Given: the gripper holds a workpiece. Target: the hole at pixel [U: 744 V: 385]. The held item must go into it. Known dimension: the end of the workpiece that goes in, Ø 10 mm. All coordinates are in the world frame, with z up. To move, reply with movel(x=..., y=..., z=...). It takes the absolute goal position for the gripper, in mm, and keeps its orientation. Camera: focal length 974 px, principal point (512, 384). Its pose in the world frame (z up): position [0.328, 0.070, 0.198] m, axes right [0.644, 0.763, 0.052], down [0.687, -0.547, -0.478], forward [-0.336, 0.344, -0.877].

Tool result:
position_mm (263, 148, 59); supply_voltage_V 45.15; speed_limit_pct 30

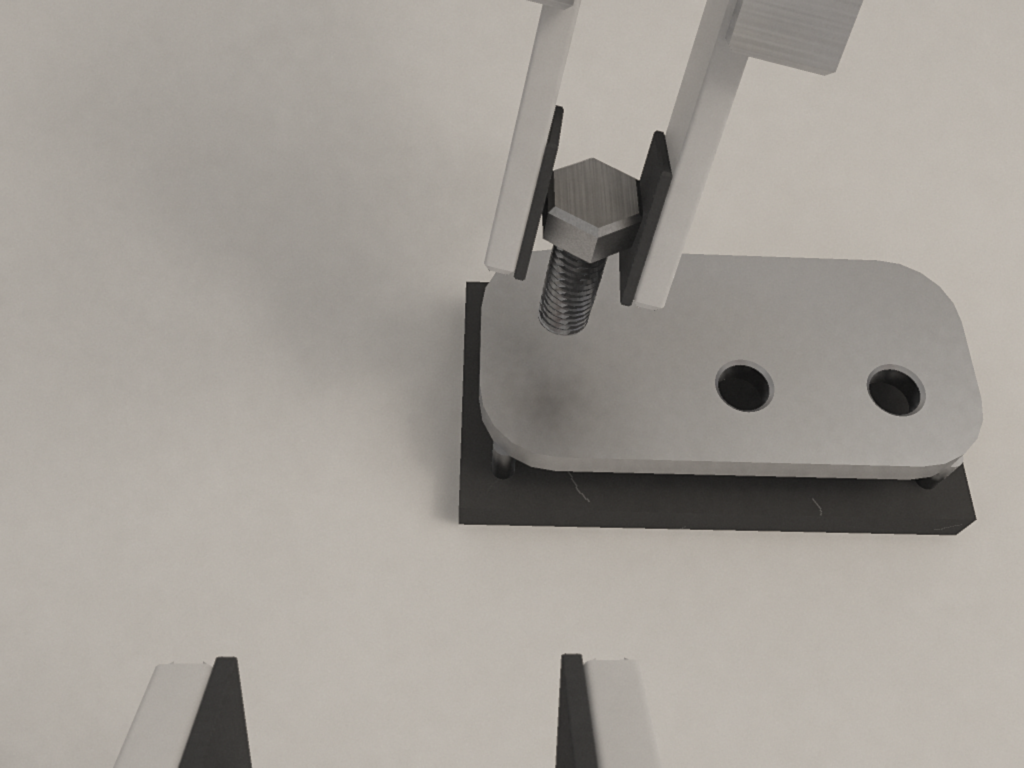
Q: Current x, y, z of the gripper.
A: (263, 148, 59)

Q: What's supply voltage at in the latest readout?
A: 45.15 V
